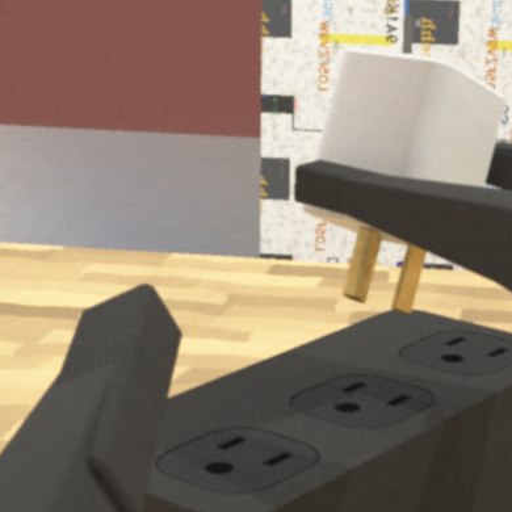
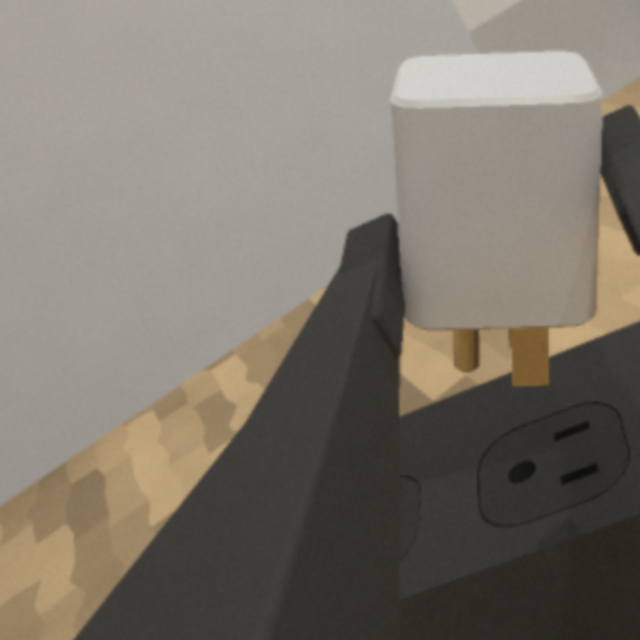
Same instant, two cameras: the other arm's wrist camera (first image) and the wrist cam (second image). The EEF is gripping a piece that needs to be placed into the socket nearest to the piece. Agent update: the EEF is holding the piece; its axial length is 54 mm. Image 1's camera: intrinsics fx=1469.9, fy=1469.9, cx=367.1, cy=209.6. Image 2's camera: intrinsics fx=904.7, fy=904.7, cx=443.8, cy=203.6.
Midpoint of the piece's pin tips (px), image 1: (365, 302)
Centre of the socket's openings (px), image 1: (362, 400)
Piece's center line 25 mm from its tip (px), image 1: (394, 195)
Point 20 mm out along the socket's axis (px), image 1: (365, 316)
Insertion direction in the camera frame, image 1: [-0.02, 0.97, 0.24]
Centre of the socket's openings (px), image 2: (550, 461)
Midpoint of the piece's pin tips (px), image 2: (499, 365)
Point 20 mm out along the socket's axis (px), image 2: (506, 380)
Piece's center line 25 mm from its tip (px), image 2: (497, 240)
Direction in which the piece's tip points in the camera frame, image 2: [0.04, 0.93, 0.38]
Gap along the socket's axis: 23 mm
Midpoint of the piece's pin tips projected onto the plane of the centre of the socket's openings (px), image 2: (550, 460)
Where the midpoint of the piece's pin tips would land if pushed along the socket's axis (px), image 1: (363, 399)

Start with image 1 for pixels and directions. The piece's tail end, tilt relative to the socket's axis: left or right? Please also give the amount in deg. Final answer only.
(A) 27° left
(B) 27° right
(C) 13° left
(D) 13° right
D

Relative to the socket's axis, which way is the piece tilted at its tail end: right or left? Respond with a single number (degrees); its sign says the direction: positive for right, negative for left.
13

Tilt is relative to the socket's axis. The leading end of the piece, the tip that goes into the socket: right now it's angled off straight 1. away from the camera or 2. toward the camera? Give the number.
2

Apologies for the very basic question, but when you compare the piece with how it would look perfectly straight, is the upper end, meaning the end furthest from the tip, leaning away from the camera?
Yes

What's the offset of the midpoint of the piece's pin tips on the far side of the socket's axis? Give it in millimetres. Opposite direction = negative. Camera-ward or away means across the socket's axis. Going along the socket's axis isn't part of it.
0

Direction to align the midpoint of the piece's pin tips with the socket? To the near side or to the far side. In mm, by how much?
0 mm
